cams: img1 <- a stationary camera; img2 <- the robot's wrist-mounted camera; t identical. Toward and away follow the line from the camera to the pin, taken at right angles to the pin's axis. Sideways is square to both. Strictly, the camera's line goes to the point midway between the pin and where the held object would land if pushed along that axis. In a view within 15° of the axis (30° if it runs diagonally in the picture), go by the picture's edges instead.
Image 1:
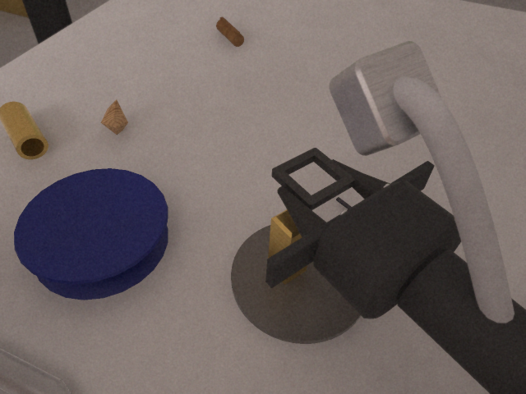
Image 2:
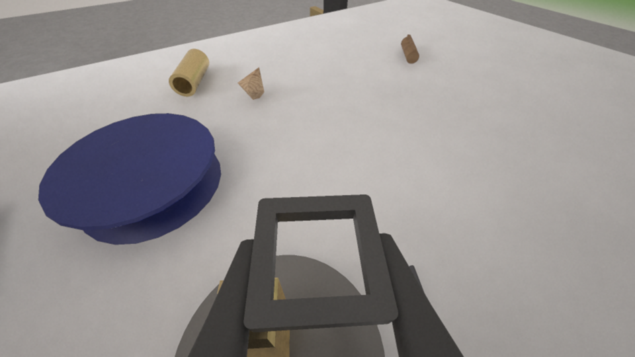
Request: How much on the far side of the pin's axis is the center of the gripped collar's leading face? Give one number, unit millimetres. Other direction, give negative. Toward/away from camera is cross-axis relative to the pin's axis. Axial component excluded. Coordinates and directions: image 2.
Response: 1.8
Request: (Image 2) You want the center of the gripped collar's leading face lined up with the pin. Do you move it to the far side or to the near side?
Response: near side
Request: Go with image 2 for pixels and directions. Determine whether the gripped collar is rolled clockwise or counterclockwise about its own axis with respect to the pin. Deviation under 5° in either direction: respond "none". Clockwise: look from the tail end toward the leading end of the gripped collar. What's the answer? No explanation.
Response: none
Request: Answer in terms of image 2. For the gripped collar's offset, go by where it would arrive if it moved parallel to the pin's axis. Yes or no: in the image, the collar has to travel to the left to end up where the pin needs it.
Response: Yes
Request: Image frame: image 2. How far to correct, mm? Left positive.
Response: 25.9 mm
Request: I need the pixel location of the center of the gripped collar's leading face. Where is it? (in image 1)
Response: [312, 180]
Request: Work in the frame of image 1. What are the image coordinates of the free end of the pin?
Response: [293, 219]
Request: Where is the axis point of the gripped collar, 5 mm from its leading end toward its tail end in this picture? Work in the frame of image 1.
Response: [312, 175]
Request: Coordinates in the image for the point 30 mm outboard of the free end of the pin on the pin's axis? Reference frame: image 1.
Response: [298, 185]
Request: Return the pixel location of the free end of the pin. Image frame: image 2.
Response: [243, 309]
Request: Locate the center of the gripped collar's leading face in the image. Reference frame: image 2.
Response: [317, 257]
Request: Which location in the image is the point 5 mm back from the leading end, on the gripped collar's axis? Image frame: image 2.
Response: [318, 250]
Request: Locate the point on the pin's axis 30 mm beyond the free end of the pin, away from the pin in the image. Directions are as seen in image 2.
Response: [212, 278]
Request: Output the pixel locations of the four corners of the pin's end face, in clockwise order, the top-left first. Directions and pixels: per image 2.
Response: [222, 284], [271, 282], [267, 338], [212, 341]
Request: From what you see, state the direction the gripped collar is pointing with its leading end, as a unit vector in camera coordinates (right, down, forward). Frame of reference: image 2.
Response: [-0.01, 0.64, 0.77]
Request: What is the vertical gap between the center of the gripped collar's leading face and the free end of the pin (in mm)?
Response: 10.7 mm
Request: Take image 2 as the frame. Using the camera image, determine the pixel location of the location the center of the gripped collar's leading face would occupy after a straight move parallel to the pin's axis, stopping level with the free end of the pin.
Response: [317, 269]
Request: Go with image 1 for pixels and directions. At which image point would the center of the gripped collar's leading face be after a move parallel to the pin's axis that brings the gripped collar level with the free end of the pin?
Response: [310, 192]
